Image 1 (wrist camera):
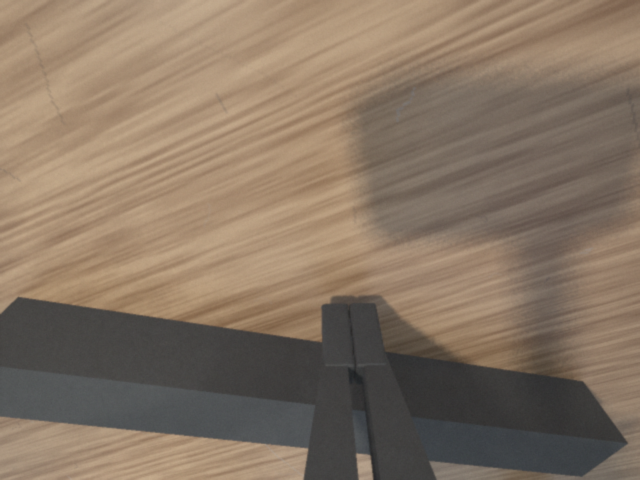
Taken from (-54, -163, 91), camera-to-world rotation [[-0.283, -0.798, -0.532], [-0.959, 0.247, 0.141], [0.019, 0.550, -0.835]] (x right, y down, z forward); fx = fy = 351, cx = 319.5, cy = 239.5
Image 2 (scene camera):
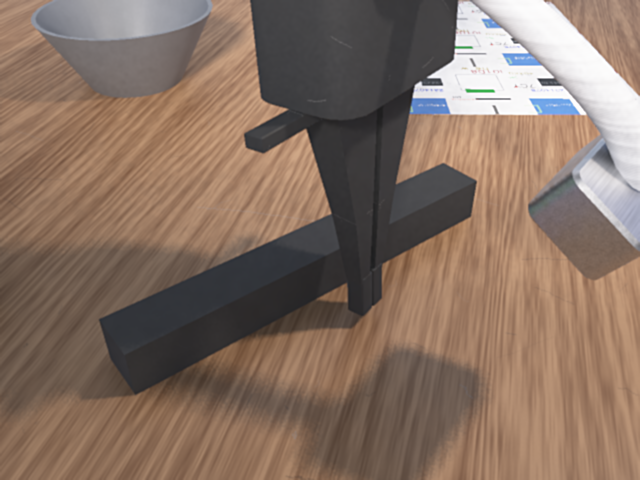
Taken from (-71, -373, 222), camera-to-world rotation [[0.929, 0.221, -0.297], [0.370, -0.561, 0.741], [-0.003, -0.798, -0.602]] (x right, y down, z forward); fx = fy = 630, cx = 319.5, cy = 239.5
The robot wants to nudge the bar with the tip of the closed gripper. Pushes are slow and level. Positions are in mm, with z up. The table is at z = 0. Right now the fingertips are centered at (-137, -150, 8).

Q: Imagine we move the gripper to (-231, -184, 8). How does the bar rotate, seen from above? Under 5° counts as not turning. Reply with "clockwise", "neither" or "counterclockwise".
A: clockwise
